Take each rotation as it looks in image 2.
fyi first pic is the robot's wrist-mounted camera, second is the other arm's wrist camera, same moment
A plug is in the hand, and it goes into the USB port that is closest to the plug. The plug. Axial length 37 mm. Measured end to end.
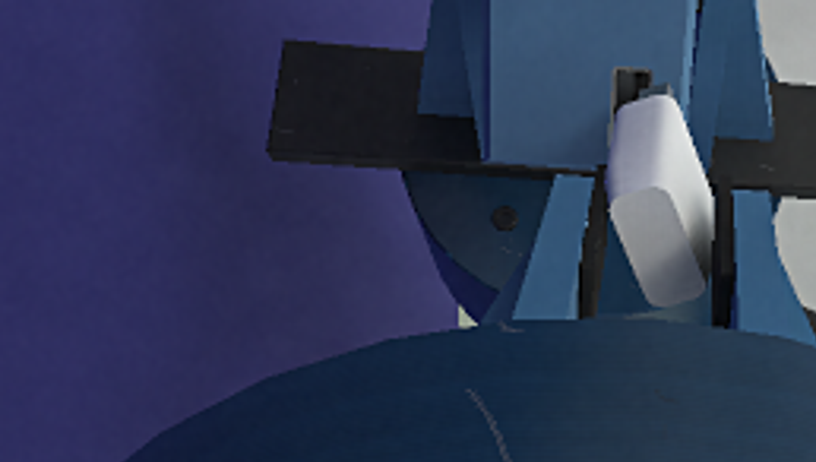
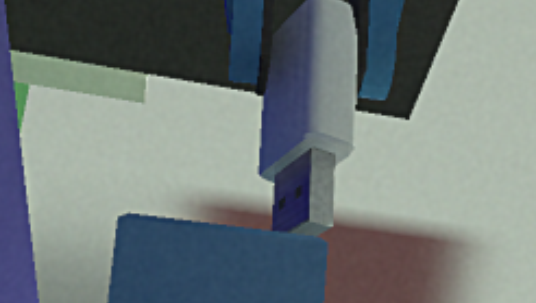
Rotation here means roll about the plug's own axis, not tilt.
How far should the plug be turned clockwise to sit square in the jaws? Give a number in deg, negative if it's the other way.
-23
